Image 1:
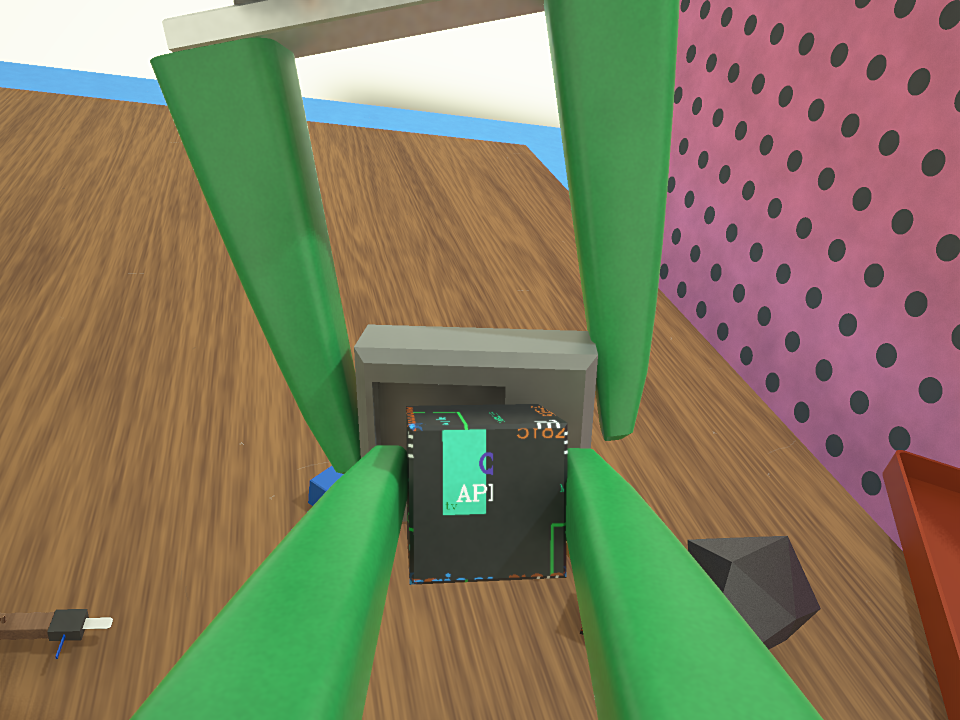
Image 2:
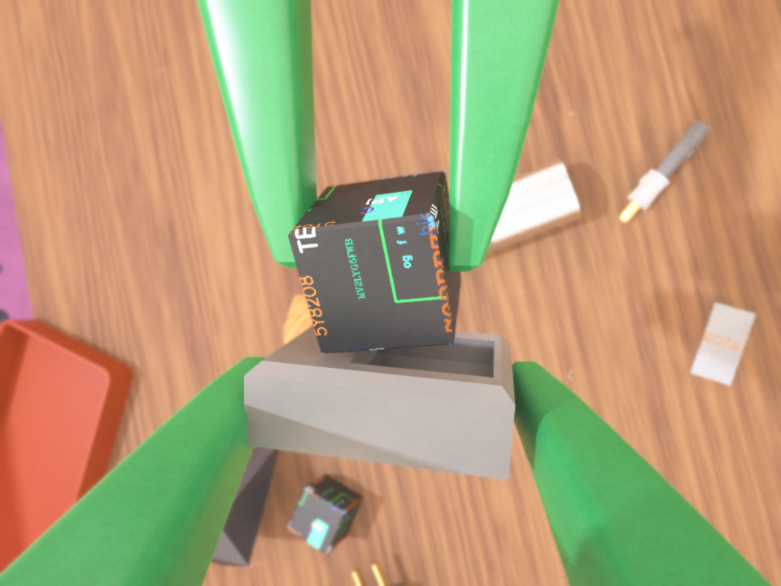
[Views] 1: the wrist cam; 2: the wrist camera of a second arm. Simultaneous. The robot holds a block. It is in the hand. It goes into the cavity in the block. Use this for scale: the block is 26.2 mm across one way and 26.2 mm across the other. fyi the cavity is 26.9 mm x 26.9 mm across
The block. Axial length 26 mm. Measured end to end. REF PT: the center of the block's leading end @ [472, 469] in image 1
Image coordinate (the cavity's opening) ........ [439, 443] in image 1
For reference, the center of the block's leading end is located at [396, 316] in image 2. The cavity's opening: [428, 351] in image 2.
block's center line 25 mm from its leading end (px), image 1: [488, 502]
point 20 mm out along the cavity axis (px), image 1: [426, 497]
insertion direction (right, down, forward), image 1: [0.06, -0.38, 0.92]
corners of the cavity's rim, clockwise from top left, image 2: [377, 330], [494, 341], [493, 377], [349, 362]
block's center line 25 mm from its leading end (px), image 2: [373, 204]
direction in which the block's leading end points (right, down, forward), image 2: [0.18, 0.88, 0.44]
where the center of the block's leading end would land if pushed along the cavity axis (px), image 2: [395, 345]
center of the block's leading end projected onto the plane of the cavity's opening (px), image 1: [474, 453]
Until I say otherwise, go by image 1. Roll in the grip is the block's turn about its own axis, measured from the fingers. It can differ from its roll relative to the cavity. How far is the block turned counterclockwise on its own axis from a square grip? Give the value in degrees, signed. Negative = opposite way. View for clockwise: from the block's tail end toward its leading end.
0.8
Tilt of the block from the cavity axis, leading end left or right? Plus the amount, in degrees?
left, 6.8°
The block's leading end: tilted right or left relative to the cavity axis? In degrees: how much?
left, 6.8°
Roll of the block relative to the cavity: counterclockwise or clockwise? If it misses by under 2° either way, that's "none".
none
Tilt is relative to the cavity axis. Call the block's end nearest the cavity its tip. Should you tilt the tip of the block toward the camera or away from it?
toward
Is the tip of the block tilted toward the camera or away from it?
away
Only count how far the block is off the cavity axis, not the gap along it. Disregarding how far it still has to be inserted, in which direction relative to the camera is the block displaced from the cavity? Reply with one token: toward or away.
away
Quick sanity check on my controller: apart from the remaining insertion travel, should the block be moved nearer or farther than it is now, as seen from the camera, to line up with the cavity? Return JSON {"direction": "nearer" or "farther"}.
{"direction": "nearer"}
